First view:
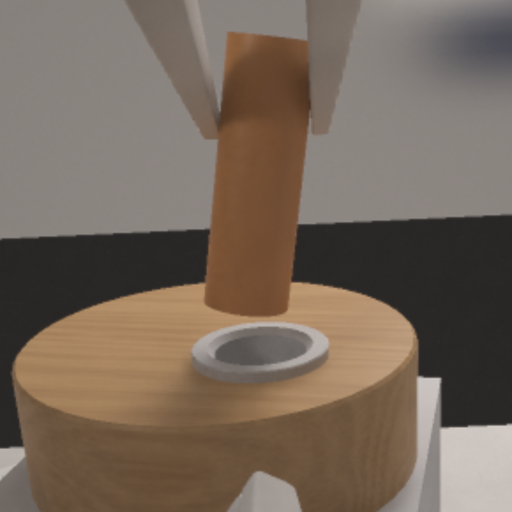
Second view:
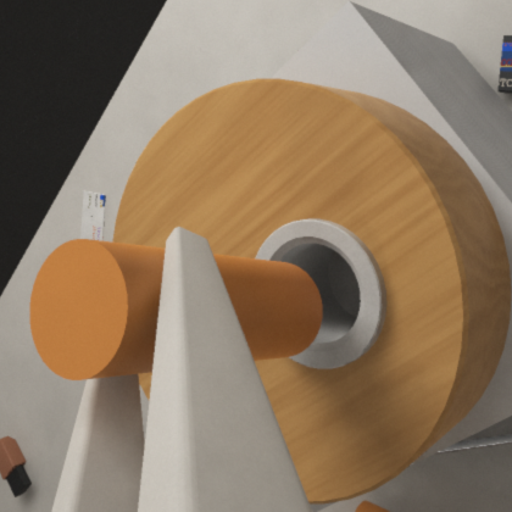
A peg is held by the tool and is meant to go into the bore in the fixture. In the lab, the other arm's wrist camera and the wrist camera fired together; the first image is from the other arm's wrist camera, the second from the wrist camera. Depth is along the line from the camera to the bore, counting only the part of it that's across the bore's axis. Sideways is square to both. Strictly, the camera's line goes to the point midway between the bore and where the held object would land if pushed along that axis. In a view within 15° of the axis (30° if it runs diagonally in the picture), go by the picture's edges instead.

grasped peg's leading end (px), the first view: (246, 304)
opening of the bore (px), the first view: (260, 344)
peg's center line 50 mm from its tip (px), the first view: (263, 131)
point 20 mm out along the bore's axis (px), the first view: (255, 280)
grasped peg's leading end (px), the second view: (279, 308)
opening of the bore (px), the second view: (311, 293)
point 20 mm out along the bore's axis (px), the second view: (271, 304)
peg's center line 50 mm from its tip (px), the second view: (162, 308)
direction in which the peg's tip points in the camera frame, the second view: [0.60, 0.19, 0.78]
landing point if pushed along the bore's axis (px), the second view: (304, 301)
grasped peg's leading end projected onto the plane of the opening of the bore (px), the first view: (249, 345)
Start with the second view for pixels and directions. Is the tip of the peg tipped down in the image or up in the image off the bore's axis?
down
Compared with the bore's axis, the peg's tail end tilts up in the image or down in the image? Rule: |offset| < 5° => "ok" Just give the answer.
up
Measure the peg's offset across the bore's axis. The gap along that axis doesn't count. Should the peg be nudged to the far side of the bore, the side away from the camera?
No
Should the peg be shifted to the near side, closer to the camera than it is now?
Yes
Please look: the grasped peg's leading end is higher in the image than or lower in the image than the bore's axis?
lower
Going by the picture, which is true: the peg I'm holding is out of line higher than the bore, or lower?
lower
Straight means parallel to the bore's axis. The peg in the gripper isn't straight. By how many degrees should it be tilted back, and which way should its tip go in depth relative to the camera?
6°, tip toward the camera
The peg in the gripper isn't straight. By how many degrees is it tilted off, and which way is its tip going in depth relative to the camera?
6°, tip away from the camera
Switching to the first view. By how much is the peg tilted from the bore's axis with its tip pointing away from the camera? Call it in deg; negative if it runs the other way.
-3
